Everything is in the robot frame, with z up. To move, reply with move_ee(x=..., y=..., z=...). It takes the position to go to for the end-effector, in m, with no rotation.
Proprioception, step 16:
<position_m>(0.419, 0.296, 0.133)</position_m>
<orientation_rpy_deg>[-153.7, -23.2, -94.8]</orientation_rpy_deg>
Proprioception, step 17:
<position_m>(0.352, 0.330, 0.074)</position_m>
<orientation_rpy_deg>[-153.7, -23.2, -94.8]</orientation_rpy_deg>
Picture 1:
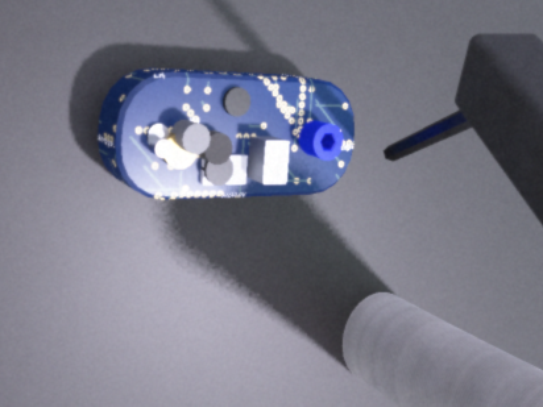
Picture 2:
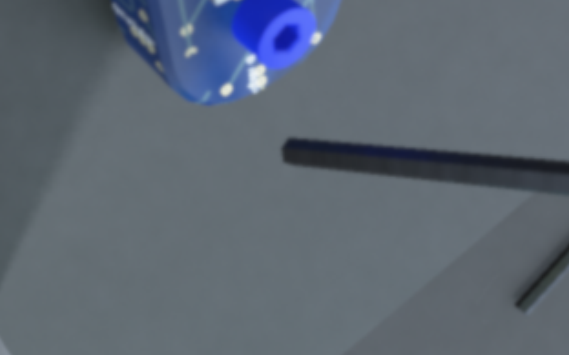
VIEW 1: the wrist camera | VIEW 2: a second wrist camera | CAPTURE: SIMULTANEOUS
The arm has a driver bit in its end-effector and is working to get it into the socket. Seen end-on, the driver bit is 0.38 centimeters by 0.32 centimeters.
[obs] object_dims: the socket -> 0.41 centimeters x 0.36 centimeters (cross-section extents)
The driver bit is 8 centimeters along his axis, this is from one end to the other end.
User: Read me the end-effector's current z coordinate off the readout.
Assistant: 0.074 m
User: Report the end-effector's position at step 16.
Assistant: (0.419, 0.296, 0.133)
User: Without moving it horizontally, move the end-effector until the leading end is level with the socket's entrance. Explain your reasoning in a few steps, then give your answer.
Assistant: Now at (0.352, 0.330, 0.074)
Move by (0.000, 0.000, -0.001)
x: 0.352 + 0.000 = 0.352
y: 0.330 + 0.000 = 0.330
z: 0.074 - 0.001 = 0.073
=> move_ee(x=0.352, y=0.330, z=0.073)
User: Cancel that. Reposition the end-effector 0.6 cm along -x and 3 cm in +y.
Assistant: move_ee(x=0.346, y=0.360, z=0.074)
